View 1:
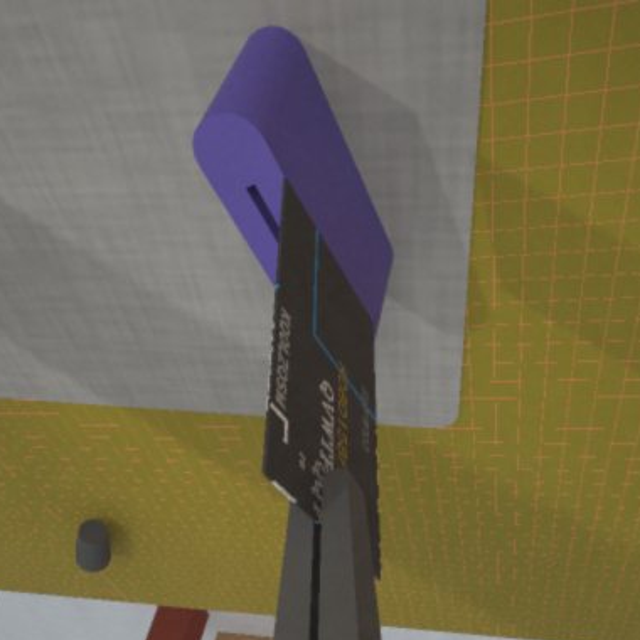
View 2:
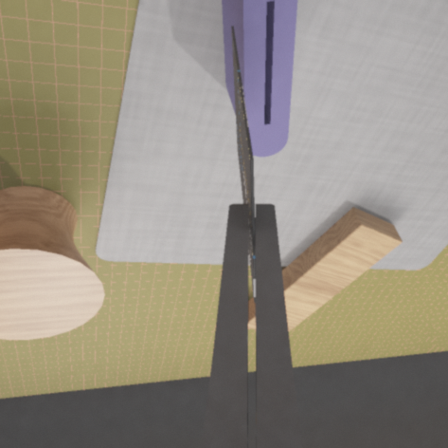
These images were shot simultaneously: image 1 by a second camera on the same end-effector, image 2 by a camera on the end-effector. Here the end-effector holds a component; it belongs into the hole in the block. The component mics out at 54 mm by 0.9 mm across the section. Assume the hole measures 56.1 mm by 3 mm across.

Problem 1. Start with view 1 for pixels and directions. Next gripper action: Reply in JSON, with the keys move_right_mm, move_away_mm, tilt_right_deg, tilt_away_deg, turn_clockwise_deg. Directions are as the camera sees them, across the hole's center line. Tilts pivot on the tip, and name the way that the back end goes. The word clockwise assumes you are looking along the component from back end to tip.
{"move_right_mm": -8.3, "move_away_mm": 13.8, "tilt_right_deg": -11, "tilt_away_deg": 0, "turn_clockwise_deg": 0}
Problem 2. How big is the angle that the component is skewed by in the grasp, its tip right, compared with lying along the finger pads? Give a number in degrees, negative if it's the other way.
5
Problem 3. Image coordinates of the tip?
[333, 258]
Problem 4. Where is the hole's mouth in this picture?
[298, 270]
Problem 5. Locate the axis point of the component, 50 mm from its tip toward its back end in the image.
[332, 401]
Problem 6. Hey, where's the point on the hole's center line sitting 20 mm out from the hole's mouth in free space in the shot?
[283, 315]
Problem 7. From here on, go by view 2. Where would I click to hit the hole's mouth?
[268, 69]
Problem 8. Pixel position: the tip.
[235, 93]
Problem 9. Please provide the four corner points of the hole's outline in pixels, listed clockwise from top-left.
[266, 1], [274, 0], [270, 124], [264, 125]
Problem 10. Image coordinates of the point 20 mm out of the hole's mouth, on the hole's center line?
[281, 97]
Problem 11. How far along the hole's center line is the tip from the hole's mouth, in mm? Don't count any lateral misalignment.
6.9 mm
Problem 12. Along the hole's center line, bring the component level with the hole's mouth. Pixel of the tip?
[232, 83]
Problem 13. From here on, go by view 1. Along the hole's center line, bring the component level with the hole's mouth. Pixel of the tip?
[338, 243]
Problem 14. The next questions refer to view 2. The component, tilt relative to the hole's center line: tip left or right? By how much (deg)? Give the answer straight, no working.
Right, 5°
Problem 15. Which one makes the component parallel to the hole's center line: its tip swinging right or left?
Left
